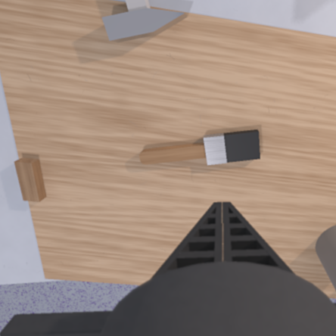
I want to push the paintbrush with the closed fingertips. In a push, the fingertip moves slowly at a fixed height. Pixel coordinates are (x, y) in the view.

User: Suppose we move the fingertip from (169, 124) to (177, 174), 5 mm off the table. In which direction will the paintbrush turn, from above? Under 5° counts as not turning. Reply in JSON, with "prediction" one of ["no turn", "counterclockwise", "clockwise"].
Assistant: {"prediction": "counterclockwise"}
